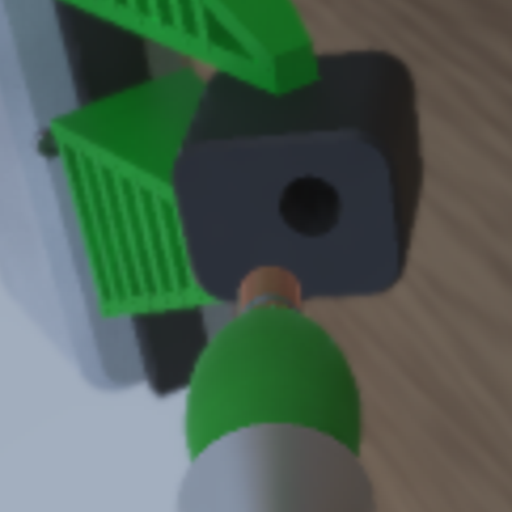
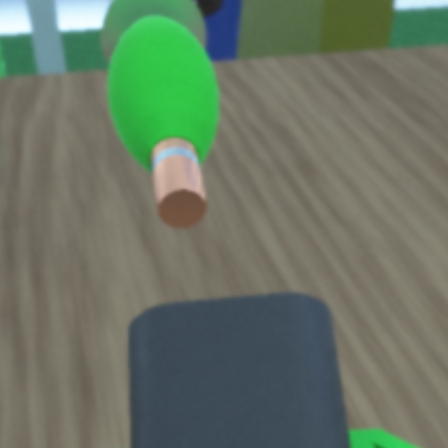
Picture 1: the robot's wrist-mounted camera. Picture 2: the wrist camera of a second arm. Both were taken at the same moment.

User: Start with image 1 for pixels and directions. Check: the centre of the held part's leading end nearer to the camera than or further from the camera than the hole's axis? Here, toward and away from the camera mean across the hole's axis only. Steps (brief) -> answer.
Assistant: Image 1: tip at (270, 294), hole at (310, 206)
Image 2: tip at (182, 209), hole at (217, 370)
Let g be the gap along the axis, d the offset away from image 1's camera, and s the offset to the right in image 1
s ≈ -1.7 mm
In image 1 it looks 10.1 mm out along the axis: 0.49 g + 0.87 d + 0.01 s = 10.1
In image 2 it looks 22.5 mm out along the axis: 0.89 g + 0.19 d - 0.41 s = 22.5
Solving: g = 25.0 mm, d = -2.5 mm
Answer: Nearer

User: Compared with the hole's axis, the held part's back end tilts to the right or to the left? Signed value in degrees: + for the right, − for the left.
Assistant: +8

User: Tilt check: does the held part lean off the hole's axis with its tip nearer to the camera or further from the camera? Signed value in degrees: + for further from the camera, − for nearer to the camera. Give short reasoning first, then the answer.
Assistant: Tip at (270, 294)
30 mm back along its center line: (273, 429)
If it were straight, that would be at (221, 456)
The difference has a component of 37.1 px nearer to the camera
At about 8.17 px/mm, that's 37.1 / 8.17 = 4.5 mm
Its back end leans asin(4.5 / 30) = 9° that way, so its tip points further from the camera
Answer: +9
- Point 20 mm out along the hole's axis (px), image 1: (285, 294)
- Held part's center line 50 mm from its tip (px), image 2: (151, 25)
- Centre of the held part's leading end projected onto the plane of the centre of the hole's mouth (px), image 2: (192, 370)
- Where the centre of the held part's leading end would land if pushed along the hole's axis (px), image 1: (303, 183)
